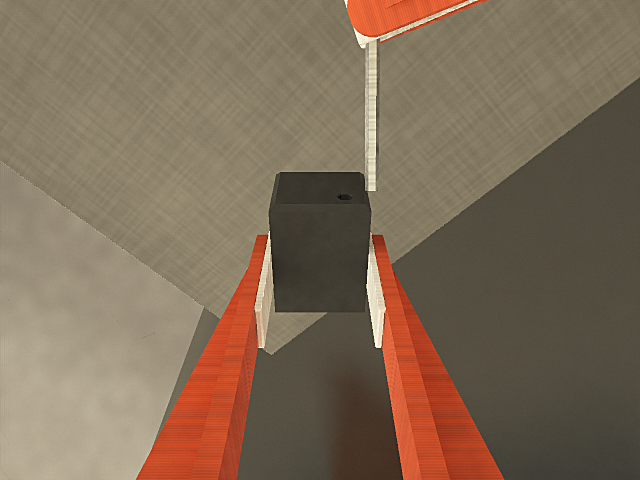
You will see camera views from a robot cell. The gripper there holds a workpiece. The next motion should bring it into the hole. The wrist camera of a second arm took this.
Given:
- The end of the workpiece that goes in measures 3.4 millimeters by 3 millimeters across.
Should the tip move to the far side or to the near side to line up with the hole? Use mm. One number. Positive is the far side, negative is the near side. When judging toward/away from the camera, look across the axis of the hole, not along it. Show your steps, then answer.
Tip at [371, 190], hole at [345, 196]
Gap along the axis ≈ 2.5 mm
Pushed straight in, it lands at [371, 199]
Its miss has a component of 2.4 px to the near side
Scale that way ≈ 1.73 px/mm
Offset = 2.4 / 1.73 = 1.4 mm
Answer: 1.4
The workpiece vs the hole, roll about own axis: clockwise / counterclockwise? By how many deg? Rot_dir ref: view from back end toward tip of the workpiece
Unclear from this view: somewhere between 35° clockwise and 0°. I'd look again from closer, or from another side.
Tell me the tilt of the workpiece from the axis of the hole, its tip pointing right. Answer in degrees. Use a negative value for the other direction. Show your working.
Tip at [371, 190]
30 mm back along its center line: [372, 64]
If it were straight, that would be at [379, 66]
The difference has a component of 6.6 px left
At about 4.42 px/mm, that's 6.6 / 4.42 = 1.5 mm
Its back end leans asin(1.5 / 30) = 3° that way, so its tip points right
Answer: 3
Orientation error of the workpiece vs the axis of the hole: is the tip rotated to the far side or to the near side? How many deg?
near side, 16°
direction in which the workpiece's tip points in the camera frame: [0.02, 0.96, 0.27]
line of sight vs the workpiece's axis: 80°
